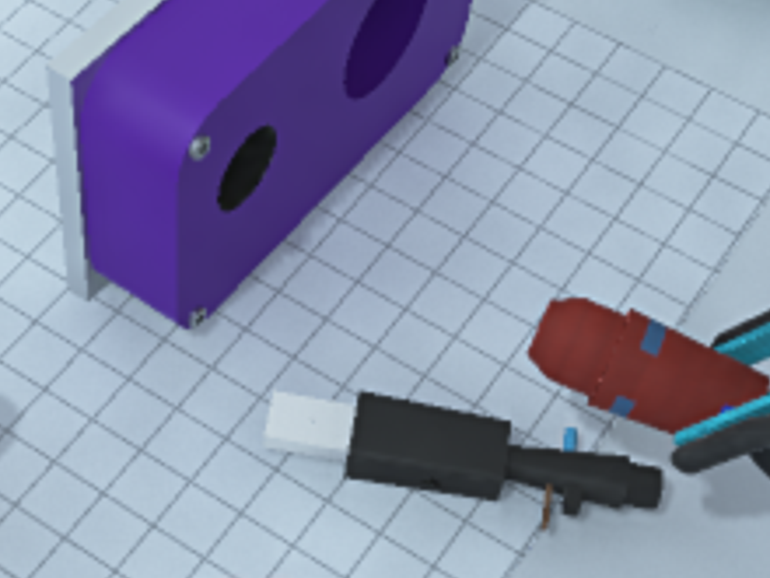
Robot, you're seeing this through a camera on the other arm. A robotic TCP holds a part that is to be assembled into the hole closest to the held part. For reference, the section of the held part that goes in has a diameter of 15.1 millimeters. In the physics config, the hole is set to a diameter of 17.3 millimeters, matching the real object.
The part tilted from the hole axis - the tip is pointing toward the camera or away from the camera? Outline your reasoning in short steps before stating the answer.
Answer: If it were straight, the part would be seen about 80° from end-on
It's seen about 91° from end-on
Its rear end leans 91 - 80 = 11° away from the camera, so its tip points toward the camera
=> toward

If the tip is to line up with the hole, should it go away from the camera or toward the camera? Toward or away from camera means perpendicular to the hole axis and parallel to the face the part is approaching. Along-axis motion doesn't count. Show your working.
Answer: Tip at (538, 327), hole at (247, 168)
Gap along the axis ≈ 61.8 mm
Pushed straight in, it lands at (248, 153)
Its miss has a component of 6.9 px toward the camera
Scale that way ≈ 2.08 px/mm
Offset = 6.9 / 2.08 = 3.3 mm
=> away

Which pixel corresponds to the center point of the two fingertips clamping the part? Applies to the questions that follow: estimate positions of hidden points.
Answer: (698, 405)

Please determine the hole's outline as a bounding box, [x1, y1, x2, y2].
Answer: [218, 126, 275, 210]

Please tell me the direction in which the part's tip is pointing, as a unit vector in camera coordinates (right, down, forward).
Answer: [-0.91, -0.40, 0.14]

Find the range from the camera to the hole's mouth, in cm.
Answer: 29.6 cm

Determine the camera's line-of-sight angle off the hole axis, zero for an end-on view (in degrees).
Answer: 68

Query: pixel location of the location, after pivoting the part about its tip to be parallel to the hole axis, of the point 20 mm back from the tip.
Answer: (640, 388)

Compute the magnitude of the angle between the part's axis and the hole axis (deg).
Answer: 14
